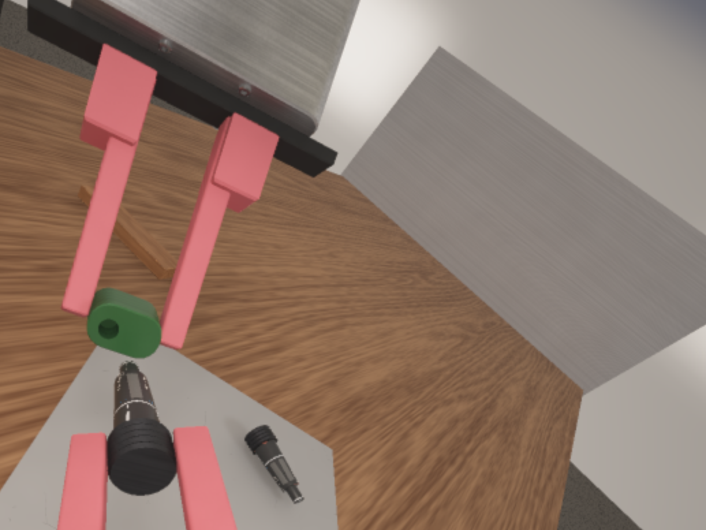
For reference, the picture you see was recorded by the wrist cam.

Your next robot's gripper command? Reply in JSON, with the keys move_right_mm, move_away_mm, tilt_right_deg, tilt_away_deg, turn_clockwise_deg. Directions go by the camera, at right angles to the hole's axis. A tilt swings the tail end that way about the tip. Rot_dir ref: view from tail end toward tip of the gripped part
{"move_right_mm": -7.4, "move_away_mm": -13.6, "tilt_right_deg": -1, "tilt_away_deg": -3, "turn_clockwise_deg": 0}

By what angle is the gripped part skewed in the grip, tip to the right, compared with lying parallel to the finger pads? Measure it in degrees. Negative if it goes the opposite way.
-3
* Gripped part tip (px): (128, 368)
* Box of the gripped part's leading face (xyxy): [119, 360, 138, 377]
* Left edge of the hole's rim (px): (98, 329)
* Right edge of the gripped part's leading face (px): (138, 368)
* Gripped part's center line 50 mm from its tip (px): (139, 445)
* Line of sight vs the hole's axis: 23°
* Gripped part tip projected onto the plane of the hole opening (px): (127, 358)
